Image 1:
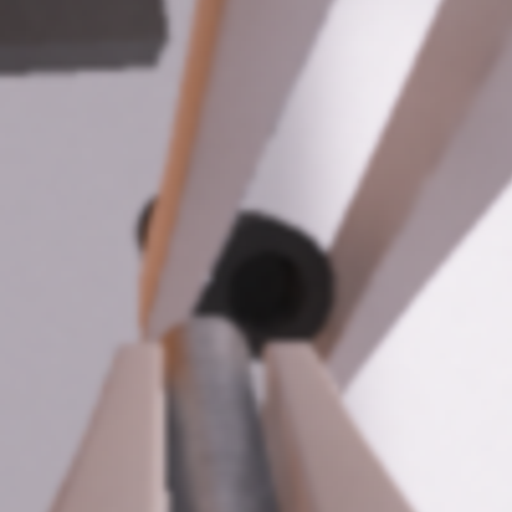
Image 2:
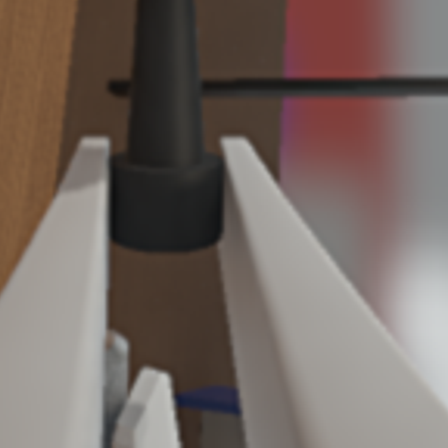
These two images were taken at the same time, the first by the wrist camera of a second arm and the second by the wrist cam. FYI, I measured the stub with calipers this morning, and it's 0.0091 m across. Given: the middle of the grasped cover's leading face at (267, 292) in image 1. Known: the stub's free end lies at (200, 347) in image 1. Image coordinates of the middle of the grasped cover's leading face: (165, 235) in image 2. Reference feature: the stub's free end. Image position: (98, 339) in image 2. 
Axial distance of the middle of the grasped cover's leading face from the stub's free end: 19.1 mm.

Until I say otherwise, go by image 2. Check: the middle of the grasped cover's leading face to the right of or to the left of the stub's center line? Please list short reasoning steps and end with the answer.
Leading end at (165, 235), stub at (98, 339)
Gap along the axis ≈ 19.1 mm
Pushed straight on, it lands at (161, 338)
Its miss has a component of 63.9 px right
Scale that way ≈ 6.53 px/mm
Offset = 63.9 / 6.53 = 9.8 mm
Answer: Right
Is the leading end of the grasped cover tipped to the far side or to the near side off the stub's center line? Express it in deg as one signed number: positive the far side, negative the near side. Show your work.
If it were straight, the grasped cover would be seen about 54° from end-on
It's seen about 73° from end-on
Its rear end leans 73 - 54 = 19° to the far side, so its leading end points to the near side
Answer: -19
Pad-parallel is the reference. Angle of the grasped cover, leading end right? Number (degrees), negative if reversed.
0
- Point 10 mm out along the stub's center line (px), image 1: (193, 300)
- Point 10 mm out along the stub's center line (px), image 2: (97, 287)
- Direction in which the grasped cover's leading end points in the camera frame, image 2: [0.00, 0.99, 0.11]
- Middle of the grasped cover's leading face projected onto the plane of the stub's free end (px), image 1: (288, 378)
